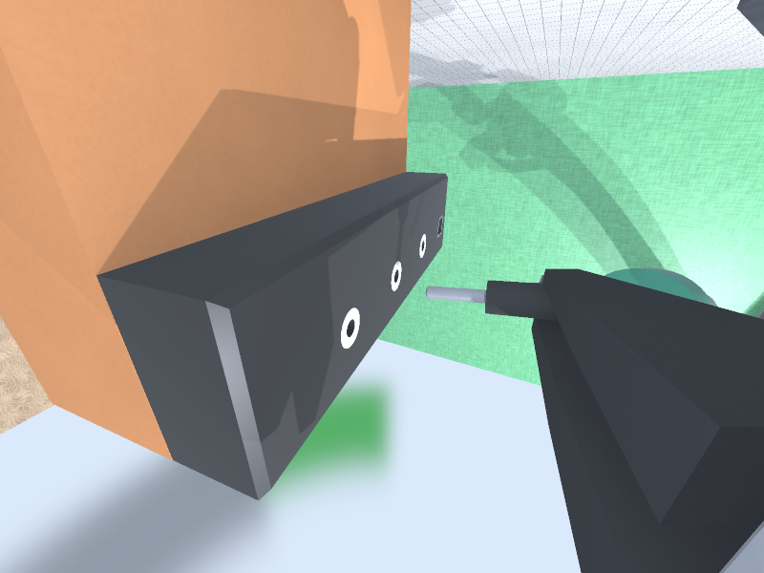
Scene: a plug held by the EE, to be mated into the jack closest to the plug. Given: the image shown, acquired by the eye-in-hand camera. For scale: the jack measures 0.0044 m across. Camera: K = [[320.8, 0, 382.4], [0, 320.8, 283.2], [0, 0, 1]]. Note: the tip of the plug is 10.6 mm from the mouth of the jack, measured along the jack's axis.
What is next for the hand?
Swing the plug's back end 5.0° down in the image and 2.1° farther from the camera, pivoting on its tip. Shift the plug 3.4 mm up in the image. Then push it straight in.
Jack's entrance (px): (396, 276)
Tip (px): (426, 291)
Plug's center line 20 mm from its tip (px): (493, 297)
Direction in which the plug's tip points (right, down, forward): [-0.93, -0.07, 0.36]
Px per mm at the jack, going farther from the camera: 0.9
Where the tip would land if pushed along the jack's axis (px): (394, 286)
